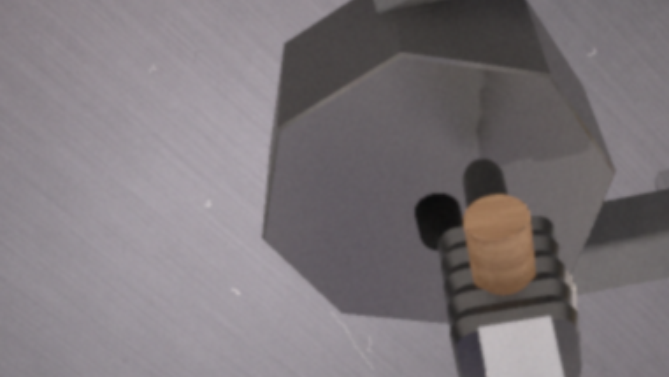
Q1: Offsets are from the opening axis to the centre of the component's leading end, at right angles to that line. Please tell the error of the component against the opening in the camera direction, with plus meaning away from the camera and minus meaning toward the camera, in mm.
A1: -13.3 mm
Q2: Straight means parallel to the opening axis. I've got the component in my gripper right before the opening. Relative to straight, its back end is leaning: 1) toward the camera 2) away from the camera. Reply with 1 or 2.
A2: 2
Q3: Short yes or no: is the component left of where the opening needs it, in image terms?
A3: No
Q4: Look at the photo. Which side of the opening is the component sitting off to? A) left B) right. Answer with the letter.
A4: B
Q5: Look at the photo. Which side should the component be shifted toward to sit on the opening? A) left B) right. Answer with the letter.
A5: A
